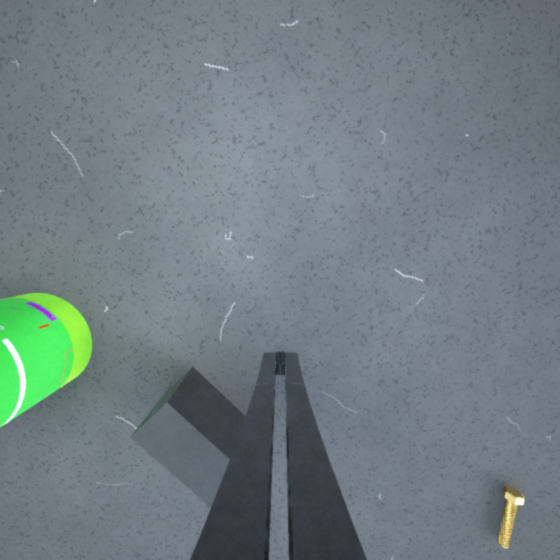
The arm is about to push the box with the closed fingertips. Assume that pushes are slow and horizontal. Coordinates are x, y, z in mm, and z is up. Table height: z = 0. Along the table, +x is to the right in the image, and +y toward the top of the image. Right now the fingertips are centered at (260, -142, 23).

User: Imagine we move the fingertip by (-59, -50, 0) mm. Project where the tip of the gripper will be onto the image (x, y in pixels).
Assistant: (177, 440)

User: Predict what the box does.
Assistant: It slides, and turns counterclockwise by about 50° (seen from above).

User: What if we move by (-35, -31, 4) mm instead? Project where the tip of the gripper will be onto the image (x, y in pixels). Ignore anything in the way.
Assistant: (215, 415)

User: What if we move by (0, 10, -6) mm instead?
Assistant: (280, 335)

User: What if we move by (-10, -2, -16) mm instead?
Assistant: (264, 348)

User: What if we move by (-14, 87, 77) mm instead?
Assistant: (210, 114)

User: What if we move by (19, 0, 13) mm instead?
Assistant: (319, 368)
